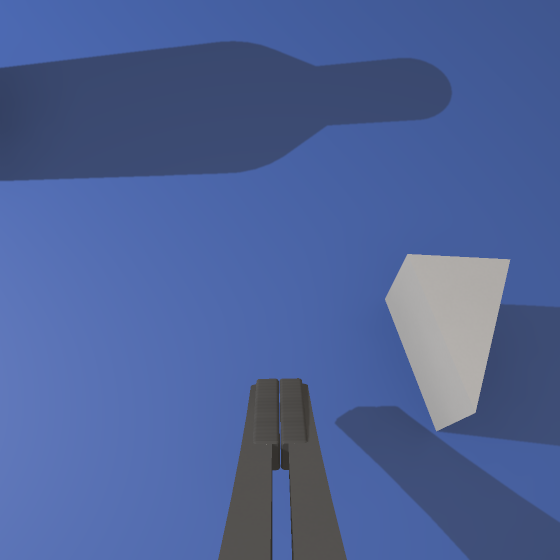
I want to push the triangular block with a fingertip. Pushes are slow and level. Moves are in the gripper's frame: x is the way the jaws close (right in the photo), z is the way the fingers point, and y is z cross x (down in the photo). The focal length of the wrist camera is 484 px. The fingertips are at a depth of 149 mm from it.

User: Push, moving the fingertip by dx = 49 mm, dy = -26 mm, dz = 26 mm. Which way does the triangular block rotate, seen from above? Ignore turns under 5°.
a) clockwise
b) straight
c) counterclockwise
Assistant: a

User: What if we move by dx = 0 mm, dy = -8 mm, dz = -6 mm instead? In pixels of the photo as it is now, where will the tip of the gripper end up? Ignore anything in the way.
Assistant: (279, 377)

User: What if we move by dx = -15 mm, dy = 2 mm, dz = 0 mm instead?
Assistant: (232, 398)

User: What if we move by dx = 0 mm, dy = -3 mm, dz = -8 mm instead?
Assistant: (279, 398)
